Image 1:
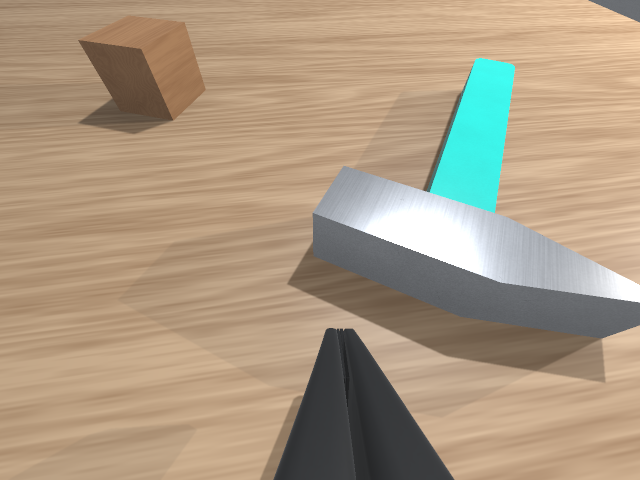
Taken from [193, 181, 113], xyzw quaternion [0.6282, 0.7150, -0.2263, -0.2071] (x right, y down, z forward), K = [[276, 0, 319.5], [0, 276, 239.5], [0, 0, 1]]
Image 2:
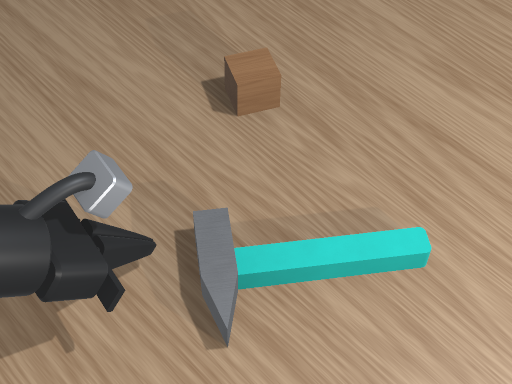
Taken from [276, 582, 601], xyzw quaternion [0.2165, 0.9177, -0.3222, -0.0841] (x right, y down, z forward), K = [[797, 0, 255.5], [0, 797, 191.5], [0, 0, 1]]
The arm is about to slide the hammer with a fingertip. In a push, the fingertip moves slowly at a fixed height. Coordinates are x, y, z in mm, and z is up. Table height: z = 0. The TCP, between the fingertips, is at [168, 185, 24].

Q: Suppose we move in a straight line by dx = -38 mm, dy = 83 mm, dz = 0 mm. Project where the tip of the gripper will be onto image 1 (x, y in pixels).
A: [569, 269]

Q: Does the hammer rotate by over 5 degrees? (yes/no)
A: yes

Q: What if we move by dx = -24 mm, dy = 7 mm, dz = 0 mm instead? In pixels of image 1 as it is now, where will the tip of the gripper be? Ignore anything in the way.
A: [365, 278]

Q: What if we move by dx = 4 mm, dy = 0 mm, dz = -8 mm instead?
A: [336, 361]
